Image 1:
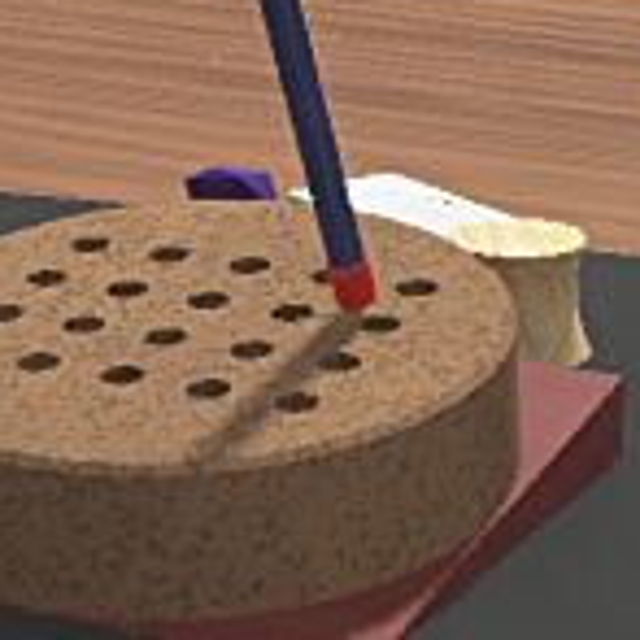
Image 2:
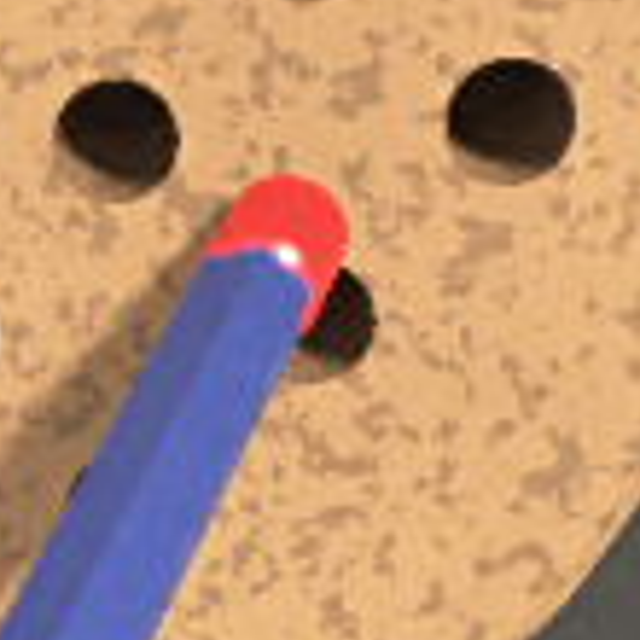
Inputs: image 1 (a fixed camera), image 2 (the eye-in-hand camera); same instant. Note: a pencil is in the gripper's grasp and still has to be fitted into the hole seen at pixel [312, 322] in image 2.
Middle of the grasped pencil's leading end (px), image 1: [357, 300]
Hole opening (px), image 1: [378, 324]
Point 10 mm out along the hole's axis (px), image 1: [376, 277]
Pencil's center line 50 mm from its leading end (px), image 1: [306, 102]
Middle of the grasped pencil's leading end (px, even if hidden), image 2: [290, 224]
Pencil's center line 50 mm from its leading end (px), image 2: [90, 609]
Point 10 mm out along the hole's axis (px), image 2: [318, 356]
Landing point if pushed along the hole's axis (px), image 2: [289, 217]
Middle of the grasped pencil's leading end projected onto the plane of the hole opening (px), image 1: [358, 312]
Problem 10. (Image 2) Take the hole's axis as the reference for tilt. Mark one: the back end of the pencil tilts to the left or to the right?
left
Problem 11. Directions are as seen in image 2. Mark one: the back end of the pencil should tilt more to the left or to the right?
right
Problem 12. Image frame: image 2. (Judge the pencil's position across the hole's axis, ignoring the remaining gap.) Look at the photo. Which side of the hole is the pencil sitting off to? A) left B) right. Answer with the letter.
A
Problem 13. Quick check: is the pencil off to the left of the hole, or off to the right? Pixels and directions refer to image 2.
It's off to the left.
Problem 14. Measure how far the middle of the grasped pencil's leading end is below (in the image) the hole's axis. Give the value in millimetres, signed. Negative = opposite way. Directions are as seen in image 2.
-7
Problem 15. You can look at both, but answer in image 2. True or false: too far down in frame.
False
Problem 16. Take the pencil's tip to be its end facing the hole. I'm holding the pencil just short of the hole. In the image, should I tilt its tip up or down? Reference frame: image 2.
Down
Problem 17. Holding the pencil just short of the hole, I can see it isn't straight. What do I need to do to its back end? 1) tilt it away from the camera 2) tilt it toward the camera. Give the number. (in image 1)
1
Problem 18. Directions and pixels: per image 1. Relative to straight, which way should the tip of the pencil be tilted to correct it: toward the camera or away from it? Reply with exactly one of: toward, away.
toward
